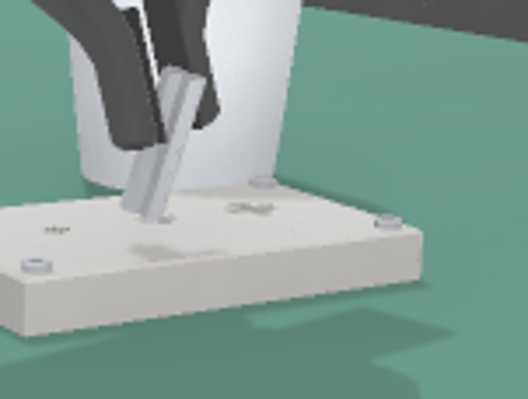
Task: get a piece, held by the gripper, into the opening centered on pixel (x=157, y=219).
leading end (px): (140, 211)
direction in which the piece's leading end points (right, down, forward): [-0.32, 0.92, 0.22]
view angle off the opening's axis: 77°
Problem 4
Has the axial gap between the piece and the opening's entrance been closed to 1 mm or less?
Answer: no
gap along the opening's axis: 0.7 cm
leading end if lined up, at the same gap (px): (158, 188)
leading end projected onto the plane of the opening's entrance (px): (139, 243)
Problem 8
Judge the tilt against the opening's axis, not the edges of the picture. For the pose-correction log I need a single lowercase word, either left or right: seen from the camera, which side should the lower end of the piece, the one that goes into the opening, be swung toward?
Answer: right
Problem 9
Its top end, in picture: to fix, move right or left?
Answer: left
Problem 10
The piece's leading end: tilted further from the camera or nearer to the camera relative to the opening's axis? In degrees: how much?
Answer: 2° further
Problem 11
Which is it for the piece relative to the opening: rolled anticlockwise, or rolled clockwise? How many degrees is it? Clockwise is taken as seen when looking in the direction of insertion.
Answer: Unclear from this view: somewhere between 25° clockwise and 12° anticlockwise. I'd look again from closer, or from another side.
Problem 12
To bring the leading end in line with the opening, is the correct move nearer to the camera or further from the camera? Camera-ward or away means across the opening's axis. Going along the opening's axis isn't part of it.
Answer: further
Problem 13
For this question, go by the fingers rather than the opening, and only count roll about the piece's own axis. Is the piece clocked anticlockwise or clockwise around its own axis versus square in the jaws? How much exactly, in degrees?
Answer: Unclear from this view: somewhere between 35° clockwise and 2° anticlockwise. A closer look or another angle would help.
